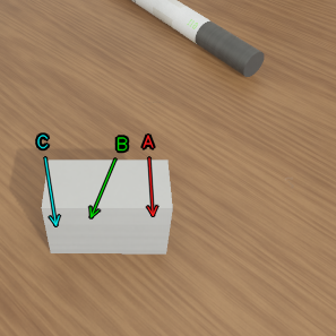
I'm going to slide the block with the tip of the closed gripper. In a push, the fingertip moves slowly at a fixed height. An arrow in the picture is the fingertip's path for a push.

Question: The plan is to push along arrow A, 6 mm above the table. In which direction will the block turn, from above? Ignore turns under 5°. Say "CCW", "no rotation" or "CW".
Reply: CW
